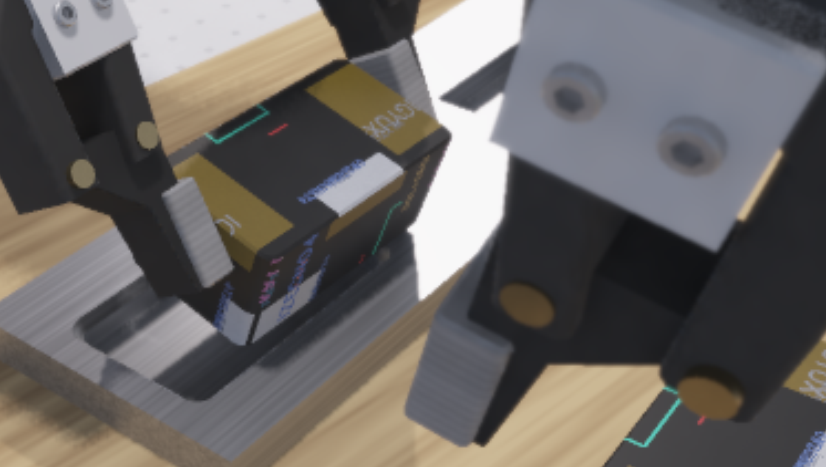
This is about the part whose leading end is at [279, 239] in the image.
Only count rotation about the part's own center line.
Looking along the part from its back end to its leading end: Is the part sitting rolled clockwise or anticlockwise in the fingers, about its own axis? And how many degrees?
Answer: clockwise, 1 degree
